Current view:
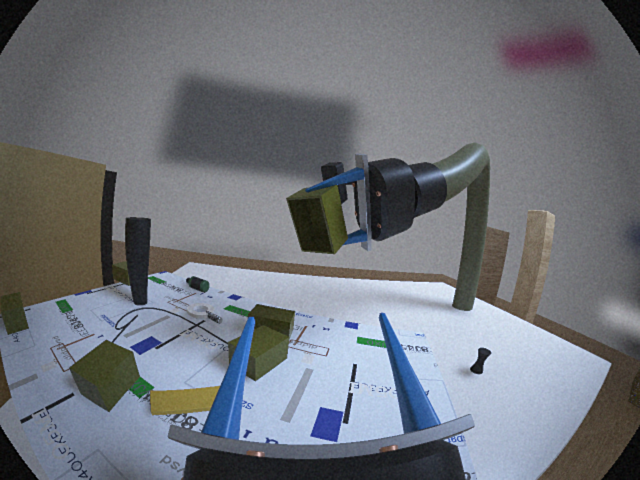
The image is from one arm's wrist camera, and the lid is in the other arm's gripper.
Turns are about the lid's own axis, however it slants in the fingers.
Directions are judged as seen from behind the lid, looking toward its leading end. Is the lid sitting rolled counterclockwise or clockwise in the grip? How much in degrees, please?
Clockwise, 6.6 deg
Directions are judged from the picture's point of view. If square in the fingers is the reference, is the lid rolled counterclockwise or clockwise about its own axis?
Counterclockwise
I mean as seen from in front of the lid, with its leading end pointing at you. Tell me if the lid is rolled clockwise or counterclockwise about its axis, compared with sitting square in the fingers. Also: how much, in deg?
Counterclockwise, 6.6 deg
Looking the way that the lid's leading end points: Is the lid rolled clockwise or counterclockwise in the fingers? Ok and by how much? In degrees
Clockwise, 6.6 deg
